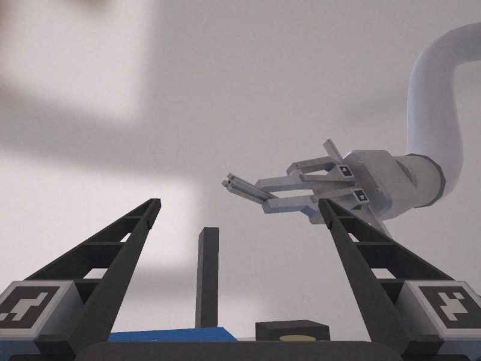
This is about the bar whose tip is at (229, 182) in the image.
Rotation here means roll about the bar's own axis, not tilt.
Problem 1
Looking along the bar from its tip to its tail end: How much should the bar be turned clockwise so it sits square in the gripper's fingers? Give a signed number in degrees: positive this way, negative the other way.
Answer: +22
